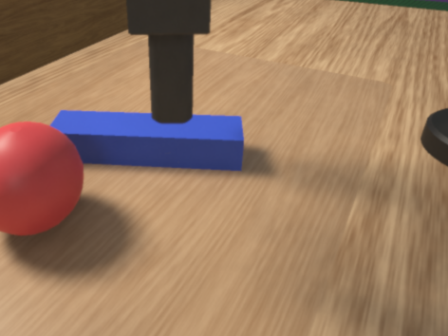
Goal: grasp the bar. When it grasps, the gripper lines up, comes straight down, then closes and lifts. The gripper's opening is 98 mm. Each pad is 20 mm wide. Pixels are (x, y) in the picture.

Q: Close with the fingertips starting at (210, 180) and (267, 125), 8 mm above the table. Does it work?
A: No
